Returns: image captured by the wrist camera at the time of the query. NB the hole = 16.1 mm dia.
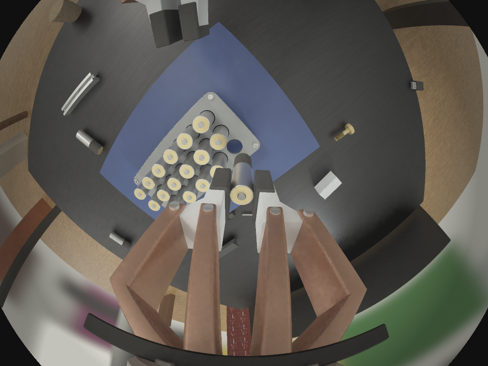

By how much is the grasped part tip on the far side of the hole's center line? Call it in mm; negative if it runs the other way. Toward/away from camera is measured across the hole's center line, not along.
+1.7

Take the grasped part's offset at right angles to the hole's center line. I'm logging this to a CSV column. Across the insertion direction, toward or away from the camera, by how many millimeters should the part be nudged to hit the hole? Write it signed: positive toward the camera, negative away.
1.7

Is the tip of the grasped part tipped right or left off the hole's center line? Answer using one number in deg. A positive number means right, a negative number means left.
+4

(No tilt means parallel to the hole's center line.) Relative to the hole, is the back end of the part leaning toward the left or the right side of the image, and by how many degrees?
Toward the left side, 4 degrees

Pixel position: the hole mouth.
(234, 146)

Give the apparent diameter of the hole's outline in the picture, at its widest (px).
16

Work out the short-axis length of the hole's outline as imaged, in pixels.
15

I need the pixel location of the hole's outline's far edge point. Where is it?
(235, 154)

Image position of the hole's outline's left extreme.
(226, 147)

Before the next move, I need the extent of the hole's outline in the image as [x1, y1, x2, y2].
[226, 139, 242, 154]

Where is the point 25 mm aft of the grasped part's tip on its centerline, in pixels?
(242, 175)

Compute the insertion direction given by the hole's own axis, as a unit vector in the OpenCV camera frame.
[-0.06, -0.52, 0.85]

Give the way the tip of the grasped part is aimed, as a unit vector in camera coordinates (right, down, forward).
[0.01, -0.52, 0.85]

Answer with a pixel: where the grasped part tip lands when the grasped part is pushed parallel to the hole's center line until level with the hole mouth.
(241, 147)

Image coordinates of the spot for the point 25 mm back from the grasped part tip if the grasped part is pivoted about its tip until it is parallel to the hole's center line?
(244, 175)
